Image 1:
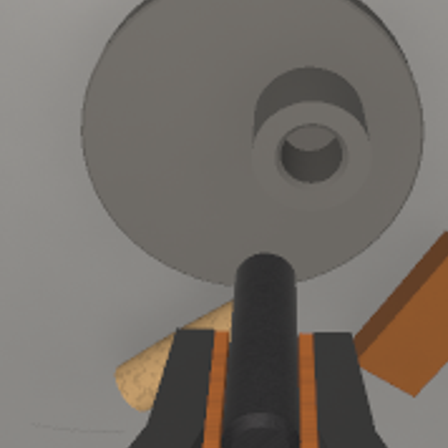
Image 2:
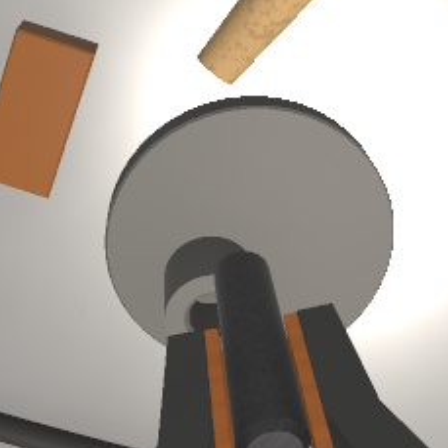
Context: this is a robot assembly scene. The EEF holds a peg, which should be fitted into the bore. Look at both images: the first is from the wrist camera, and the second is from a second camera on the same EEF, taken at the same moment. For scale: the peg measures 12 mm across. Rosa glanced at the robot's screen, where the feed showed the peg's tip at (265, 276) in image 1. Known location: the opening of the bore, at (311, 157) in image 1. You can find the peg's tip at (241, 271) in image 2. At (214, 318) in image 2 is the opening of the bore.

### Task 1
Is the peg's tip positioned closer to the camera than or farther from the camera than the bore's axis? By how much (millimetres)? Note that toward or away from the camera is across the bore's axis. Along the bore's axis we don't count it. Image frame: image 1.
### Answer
18.9 mm farther
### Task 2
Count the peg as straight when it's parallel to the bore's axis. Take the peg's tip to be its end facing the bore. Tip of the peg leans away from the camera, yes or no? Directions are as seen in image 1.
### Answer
Yes
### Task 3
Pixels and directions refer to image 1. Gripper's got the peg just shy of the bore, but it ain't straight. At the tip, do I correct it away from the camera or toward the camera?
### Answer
Toward
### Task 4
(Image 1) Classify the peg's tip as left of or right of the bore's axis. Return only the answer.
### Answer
left
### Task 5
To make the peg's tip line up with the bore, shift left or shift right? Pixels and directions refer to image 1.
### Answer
right
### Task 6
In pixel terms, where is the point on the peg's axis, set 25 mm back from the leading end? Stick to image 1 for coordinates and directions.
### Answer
(263, 345)
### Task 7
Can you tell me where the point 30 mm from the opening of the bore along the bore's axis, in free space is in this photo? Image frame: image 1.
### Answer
(316, 229)
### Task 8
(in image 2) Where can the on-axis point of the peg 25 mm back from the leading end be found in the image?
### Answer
(254, 341)
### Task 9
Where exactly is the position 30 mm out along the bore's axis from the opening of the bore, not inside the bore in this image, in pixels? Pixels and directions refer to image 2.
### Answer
(222, 394)
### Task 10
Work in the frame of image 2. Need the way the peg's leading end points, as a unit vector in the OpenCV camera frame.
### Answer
[0.00, -0.45, 0.89]
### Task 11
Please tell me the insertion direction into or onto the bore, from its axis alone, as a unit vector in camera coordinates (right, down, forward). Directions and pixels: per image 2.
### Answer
[0.01, -0.41, 0.91]
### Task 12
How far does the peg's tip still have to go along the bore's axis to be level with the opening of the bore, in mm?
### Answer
14.5 mm
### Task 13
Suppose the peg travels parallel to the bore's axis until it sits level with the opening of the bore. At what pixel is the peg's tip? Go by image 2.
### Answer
(235, 241)
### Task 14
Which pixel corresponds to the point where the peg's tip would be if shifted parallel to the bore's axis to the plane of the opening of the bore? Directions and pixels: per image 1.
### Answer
(266, 240)
